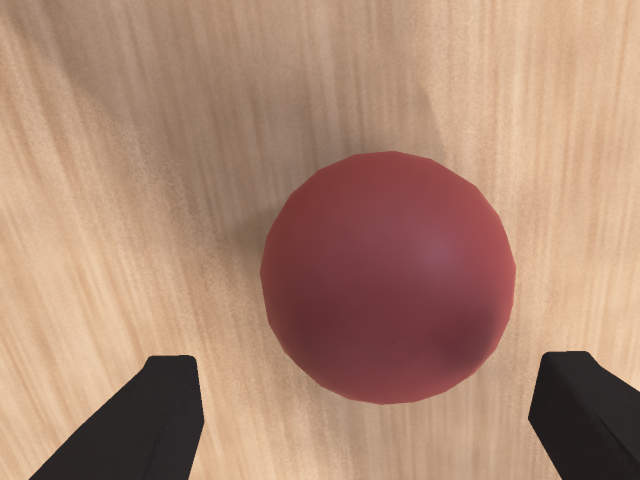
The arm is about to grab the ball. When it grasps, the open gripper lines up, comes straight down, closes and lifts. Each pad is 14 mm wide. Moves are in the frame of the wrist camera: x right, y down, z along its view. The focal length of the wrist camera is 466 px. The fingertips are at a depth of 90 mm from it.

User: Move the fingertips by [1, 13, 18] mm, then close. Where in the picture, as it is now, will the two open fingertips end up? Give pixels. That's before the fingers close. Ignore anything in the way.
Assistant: [227, 420] and [503, 417]

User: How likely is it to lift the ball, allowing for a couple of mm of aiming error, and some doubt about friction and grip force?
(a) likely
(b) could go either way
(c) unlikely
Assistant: c

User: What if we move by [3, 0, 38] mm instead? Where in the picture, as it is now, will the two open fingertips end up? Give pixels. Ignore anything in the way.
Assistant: [247, 345] and [481, 343]

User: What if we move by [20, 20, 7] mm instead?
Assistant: [304, 474] and [611, 470]
